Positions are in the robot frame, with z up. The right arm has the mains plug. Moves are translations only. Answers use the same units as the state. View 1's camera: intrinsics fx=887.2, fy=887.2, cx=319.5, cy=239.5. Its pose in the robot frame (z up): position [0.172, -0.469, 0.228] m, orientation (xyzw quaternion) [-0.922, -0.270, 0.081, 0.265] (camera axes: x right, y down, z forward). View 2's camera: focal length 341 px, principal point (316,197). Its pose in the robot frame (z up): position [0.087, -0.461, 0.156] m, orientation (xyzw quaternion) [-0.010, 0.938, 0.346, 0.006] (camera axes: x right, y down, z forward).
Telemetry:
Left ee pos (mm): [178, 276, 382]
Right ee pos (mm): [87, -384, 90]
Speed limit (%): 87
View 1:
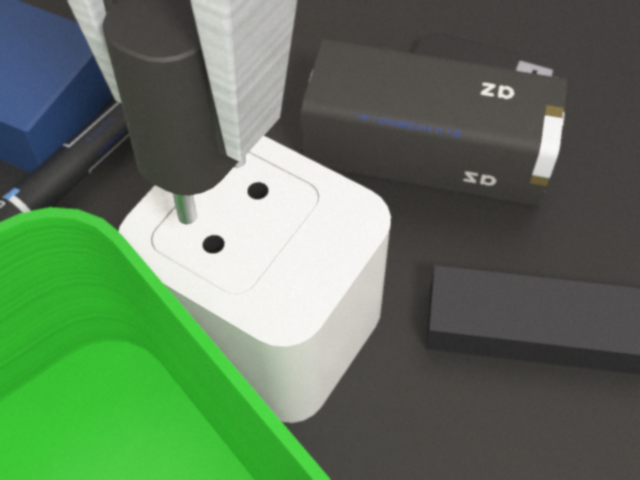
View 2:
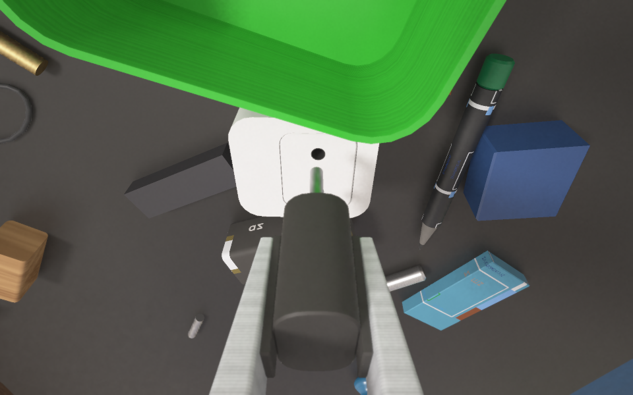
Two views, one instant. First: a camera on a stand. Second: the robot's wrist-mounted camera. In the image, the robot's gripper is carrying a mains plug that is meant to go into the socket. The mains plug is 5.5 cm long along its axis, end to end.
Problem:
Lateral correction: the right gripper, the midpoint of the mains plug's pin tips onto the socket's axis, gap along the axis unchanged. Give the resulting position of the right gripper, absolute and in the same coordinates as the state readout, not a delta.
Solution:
[87, -378, 90]
